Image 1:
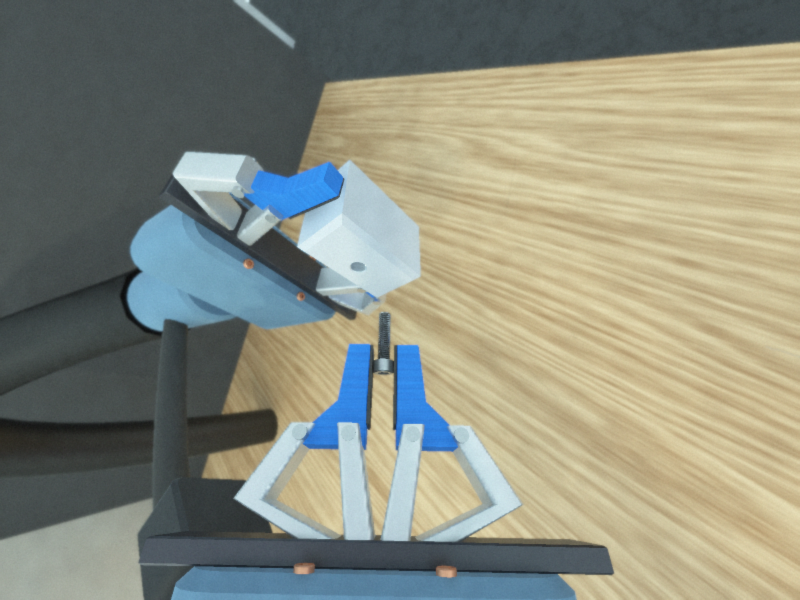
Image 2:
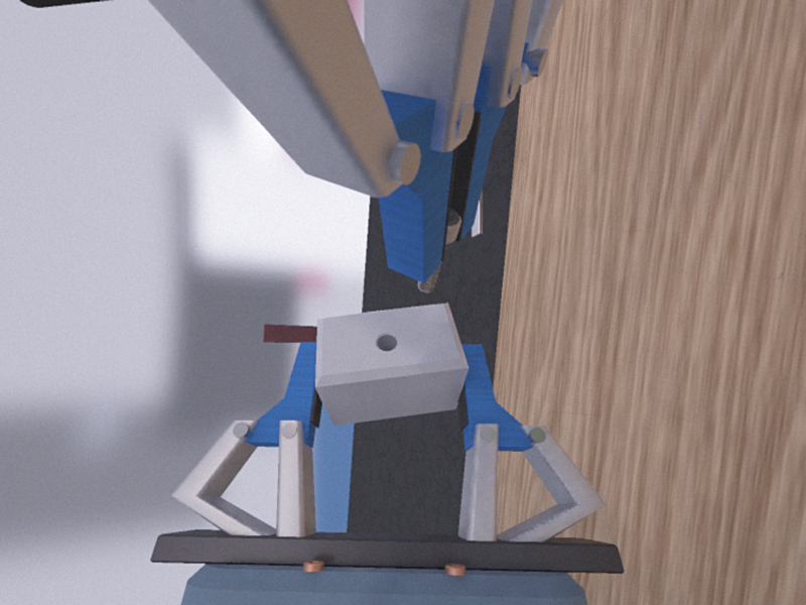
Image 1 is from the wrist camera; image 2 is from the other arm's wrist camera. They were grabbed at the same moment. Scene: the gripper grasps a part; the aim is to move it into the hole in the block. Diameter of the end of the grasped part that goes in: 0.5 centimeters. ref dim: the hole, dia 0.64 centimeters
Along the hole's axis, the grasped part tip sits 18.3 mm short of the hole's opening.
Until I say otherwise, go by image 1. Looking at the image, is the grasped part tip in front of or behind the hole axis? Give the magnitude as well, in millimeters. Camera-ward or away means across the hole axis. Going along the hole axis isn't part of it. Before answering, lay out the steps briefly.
Image 1: tip at [385, 313], hole at [358, 267]
Image 2: tip at [426, 286], hole at [386, 341]
Let g be the gap along the axis, d the offset away from image 1's camera, and s the offset to the right in image 1
s ≈ 12.2 mm
In image 1 it looks 17.2 mm out along the axis: 0.78 g + 0.63 d - 0.04 s = 17.2
In image 2 it looks 14.7 mm out along the axis: 0.57 g - 0.56 d + 0.6 s = 14.7
Solving: g = 18.3 mm, d = 5.4 mm
=> 5.4 mm behind
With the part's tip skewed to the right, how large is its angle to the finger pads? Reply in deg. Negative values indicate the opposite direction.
0
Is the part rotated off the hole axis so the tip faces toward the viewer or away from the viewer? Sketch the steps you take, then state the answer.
If it were straight, the part would be seen about 59° from end-on
It's seen about 67° from end-on
Its back end leans 67 - 59 = 8° away from the viewer, so its tip points toward the viewer
=> toward
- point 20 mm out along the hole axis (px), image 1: [354, 308]
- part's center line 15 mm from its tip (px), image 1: [384, 349]
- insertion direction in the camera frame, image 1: [0.02, -0.85, 0.52]
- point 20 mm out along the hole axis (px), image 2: [383, 299]
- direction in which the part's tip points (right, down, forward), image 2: [-0.09, 0.58, 0.81]
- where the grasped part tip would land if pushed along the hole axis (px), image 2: [423, 325]
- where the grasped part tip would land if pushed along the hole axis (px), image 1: [386, 277]
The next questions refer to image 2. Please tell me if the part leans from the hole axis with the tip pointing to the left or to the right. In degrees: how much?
7 degrees left
